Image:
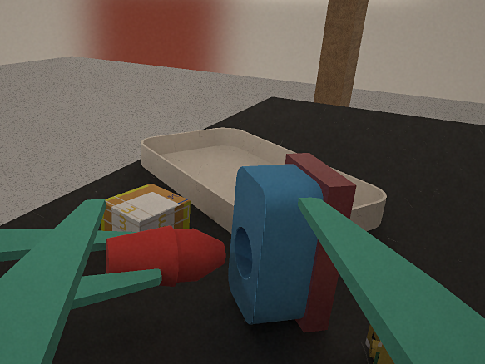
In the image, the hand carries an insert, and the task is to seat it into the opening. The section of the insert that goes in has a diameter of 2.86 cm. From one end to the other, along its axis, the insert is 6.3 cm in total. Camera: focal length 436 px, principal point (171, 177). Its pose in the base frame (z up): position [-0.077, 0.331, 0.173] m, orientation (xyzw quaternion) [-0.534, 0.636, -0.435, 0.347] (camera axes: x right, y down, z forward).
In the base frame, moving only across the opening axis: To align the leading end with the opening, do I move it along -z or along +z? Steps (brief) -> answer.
Move down in the image ≈ 1.1 mm, along [-0.55, 0.00, -0.84]
Move farther from the camera ≈ 4.0 mm, along [0.84, 0.00, -0.55]
z: 1.1 × -0.84 + 4.0 × -0.55 = -3.1 mm
=> -z
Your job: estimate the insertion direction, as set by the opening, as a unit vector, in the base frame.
[0.00, -1.00, 0.00]
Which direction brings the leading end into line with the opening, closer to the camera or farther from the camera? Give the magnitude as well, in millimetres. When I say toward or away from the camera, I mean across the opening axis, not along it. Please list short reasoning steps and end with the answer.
Leading end at (221, 252), opening at (242, 253)
Gap along the axis ≈ 13.4 mm
Pushed straight in, it lands at (244, 250)
Its miss has a component of 2.3 px closer to the camera
Scale that way ≈ 0.58 px/mm
Offset = 2.3 / 0.58 = 4.0 mm
=> 4.0 mm farther
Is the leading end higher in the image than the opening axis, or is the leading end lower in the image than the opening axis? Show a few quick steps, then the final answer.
Leading end at (221, 252), opening at (242, 253)
Gap along the axis ≈ 13.4 mm
Pushed straight in, it lands at (244, 250)
Its miss has a component of 1.9 px up in the image
Scale that way ≈ 1.79 px/mm
Offset = 1.9 / 1.79 = 1.1 mm
=> Higher
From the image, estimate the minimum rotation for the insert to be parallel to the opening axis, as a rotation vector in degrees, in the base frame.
[-2, 0, -1]
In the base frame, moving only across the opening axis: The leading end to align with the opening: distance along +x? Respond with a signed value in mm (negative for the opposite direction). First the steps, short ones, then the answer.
Move down in the image ≈ 1.1 mm, along [-0.55, 0.00, -0.84]
Move farther from the camera ≈ 4.0 mm, along [0.84, 0.00, -0.55]
x: 1.1 × -0.55 + 4.0 × 0.84 = 2.8 mm
=> 2.8
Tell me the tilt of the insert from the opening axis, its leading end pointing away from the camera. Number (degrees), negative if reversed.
2
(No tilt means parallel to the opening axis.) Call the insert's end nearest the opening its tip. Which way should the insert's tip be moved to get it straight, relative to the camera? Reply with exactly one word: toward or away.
toward
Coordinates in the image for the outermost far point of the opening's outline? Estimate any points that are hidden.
(234, 253)
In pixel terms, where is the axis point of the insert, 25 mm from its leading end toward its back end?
(178, 255)
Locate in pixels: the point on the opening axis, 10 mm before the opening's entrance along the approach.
(225, 254)
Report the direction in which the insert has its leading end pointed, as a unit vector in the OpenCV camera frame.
[0.98, -0.02, 0.22]
